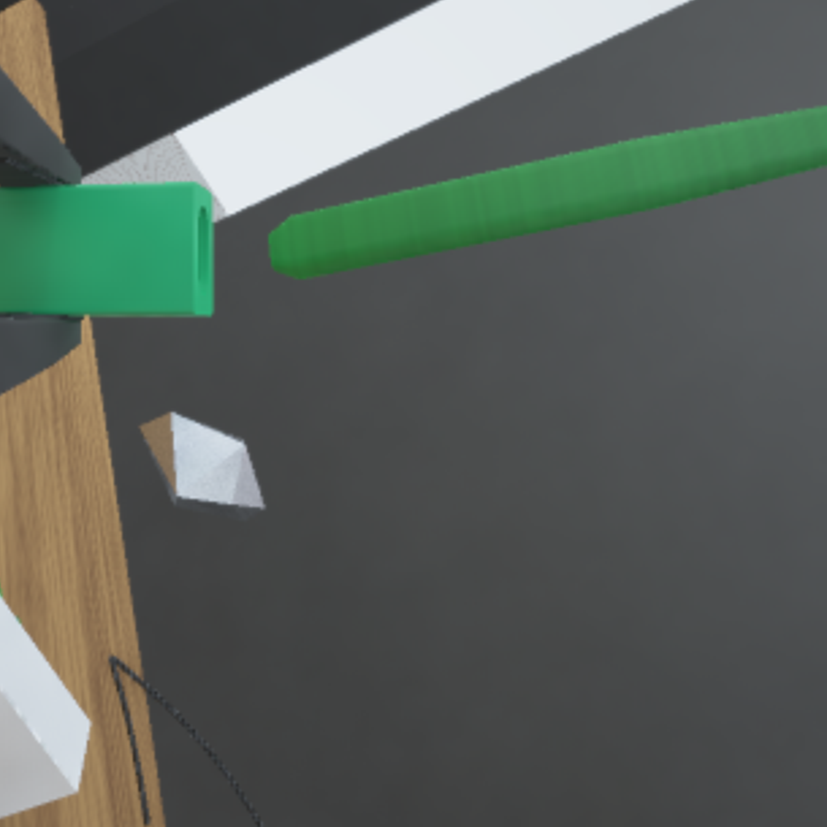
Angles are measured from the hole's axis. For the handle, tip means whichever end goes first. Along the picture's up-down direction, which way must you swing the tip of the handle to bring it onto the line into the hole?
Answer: Upward
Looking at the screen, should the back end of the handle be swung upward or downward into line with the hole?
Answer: downward
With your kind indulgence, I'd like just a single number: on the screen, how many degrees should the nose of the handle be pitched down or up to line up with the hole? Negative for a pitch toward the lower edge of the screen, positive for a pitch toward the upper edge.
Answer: +11°
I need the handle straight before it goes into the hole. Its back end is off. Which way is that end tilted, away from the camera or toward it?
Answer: Toward the camera.
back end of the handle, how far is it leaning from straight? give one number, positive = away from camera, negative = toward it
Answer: -7°
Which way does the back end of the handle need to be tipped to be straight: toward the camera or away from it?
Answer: The back end needs to be tipped away from the camera.
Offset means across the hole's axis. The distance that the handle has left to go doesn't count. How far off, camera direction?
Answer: 8.4 mm too far from the camera.
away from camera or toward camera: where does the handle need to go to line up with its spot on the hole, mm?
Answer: toward camera, 8.4 mm
